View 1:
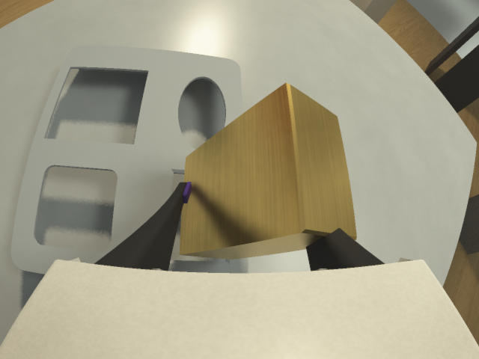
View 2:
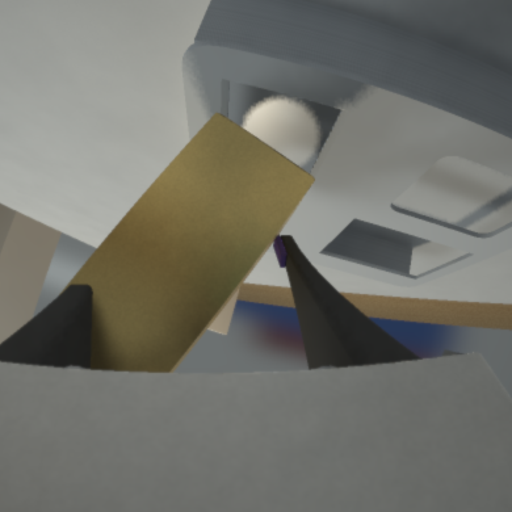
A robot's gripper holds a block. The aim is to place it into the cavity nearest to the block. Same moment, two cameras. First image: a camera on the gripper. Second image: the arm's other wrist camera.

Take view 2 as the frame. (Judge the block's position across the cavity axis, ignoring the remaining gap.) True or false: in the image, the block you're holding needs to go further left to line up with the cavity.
False
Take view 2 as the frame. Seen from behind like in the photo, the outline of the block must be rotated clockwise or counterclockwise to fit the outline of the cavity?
counterclockwise
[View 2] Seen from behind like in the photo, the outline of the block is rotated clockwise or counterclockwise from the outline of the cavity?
clockwise
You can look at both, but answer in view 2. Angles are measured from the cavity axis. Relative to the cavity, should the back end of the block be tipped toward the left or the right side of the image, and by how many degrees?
Toward the right side, 22 degrees
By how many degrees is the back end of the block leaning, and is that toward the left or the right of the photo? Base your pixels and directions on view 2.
22°, toward the left.
